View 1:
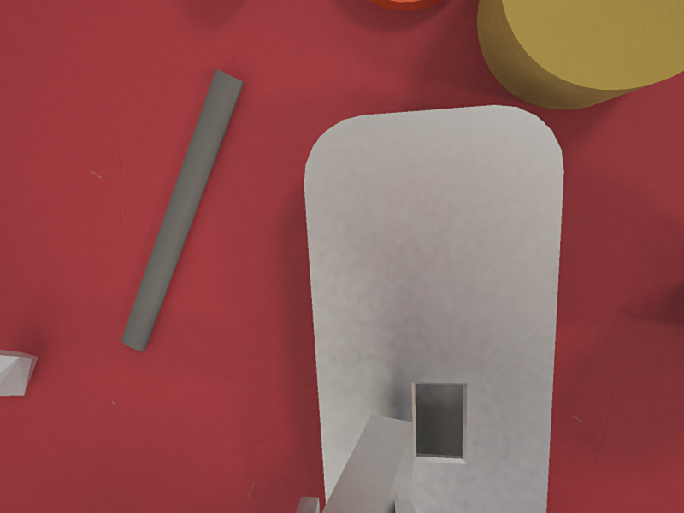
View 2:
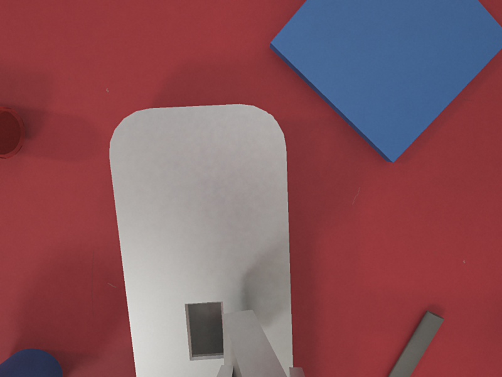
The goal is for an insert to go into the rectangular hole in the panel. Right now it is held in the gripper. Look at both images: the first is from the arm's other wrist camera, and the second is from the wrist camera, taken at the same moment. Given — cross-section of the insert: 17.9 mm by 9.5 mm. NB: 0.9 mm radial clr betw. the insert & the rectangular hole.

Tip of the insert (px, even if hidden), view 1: (393, 449)
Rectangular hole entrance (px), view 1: (439, 423)
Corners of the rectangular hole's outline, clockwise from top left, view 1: (414, 385), (463, 386), (463, 461), (416, 458)
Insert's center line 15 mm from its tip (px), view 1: (374, 498)
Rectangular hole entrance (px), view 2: (206, 331)
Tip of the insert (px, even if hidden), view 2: (237, 336)
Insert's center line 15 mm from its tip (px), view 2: (248, 367)
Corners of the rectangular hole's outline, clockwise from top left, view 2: (187, 305), (220, 303), (224, 356), (191, 358)
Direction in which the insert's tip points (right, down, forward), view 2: [-0.24, -0.11, 0.96]
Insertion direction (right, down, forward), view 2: [-0.04, -0.16, 0.99]
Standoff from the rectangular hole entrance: 7.5 mm
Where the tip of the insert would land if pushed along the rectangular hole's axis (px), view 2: (237, 323)
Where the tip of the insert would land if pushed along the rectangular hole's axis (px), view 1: (394, 430)
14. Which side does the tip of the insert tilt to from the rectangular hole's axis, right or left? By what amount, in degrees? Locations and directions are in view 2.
Left, 11°
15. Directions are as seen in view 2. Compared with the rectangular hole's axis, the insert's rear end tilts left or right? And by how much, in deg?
Right, 11°
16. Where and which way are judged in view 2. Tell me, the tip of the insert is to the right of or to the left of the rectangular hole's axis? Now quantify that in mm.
Right, 10.4 mm
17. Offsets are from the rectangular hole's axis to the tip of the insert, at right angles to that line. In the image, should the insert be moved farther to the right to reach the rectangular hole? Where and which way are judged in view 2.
No
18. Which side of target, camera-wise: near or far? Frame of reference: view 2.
Near.
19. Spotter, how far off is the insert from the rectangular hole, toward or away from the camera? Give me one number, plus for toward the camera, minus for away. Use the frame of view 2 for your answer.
+3.9 mm
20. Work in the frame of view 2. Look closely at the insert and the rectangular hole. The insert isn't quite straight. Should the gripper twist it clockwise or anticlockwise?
anticlockwise
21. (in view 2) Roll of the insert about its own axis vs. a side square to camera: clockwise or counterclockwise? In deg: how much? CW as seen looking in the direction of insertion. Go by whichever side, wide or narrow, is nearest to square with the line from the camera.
Clockwise, 17°
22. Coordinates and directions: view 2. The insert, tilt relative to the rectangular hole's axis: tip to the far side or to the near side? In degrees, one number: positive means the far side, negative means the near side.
4
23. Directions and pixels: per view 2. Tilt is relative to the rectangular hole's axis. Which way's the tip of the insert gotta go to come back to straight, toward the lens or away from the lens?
Toward
